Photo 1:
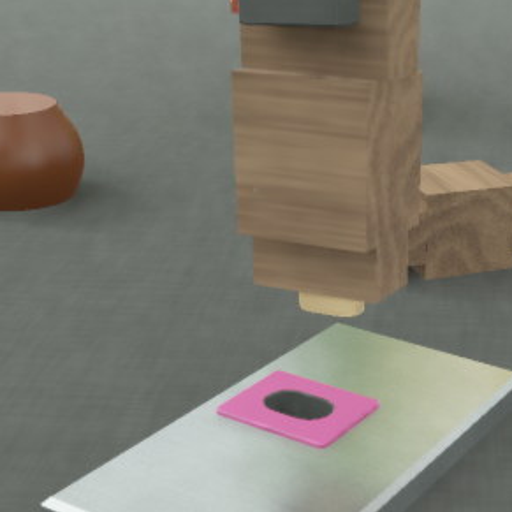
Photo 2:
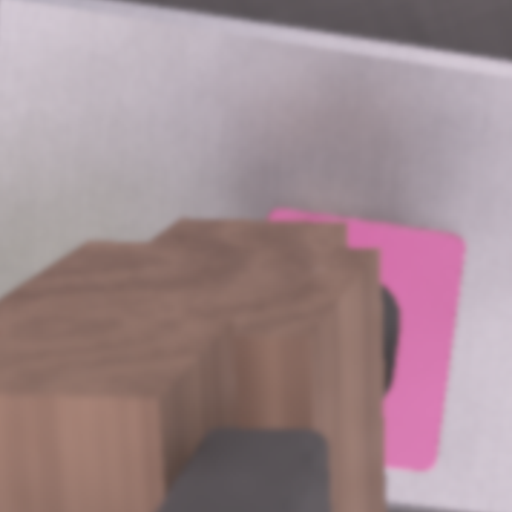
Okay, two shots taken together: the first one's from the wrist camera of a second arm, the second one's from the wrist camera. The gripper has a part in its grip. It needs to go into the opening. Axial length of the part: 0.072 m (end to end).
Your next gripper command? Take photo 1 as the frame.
Tilt the part's back end 6 deg towards the camera, pivoting on its tip. Twist it 8 deg clockwise, as seen from its back end. Shift the part 8.2 mm left and 1.8 mm towards the camera. Then guide it straight in.
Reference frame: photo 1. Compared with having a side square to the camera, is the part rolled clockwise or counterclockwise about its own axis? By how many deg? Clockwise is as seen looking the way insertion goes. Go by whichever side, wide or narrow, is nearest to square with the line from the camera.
Clockwise, 27 deg
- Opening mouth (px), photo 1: (298, 404)
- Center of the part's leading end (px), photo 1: (331, 308)
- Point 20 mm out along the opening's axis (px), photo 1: (295, 326)
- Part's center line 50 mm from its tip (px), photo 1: (330, 77)
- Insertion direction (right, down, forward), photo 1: [-0.05, 0.87, 0.49]
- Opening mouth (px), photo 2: (352, 344)
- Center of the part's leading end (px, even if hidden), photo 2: (282, 340)
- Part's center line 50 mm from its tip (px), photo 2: (147, 504)
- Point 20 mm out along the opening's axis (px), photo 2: (337, 388)
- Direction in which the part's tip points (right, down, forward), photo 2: [0.01, -0.29, 0.96]
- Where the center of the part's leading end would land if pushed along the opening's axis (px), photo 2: (306, 294)
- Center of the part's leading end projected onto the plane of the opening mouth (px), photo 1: (333, 399)
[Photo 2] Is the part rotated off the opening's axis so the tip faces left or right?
Right
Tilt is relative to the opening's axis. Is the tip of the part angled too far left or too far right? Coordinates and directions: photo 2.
Too far right
